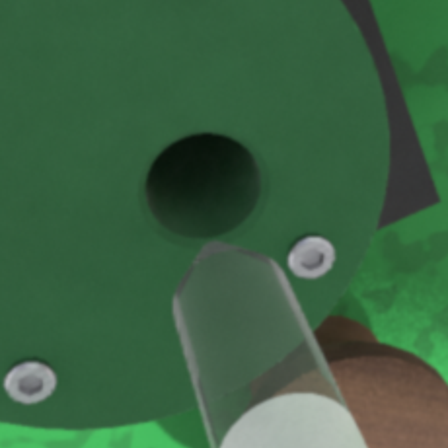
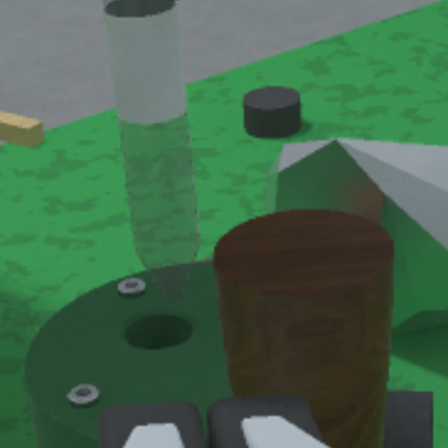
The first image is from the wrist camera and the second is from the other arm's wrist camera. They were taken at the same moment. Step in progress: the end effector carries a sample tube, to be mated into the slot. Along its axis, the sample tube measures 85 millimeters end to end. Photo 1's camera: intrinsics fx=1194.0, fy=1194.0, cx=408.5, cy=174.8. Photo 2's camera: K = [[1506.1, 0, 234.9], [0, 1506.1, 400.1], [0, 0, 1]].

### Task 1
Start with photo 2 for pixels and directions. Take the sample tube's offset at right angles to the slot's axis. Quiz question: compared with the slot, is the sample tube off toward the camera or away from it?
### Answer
Away from it

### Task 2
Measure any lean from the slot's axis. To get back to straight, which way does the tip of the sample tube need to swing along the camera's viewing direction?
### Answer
Away from the camera

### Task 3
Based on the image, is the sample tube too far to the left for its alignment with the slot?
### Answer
No

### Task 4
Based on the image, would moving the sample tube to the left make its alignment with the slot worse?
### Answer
No
